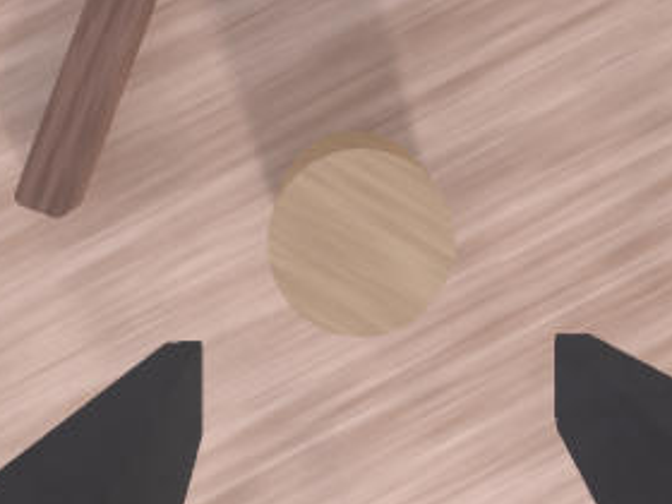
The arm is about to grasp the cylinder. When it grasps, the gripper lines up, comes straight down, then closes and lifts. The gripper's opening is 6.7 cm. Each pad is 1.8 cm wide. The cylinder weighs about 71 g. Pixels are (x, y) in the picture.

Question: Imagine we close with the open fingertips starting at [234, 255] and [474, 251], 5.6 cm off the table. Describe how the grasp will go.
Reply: The fingers miss it, and close on air.
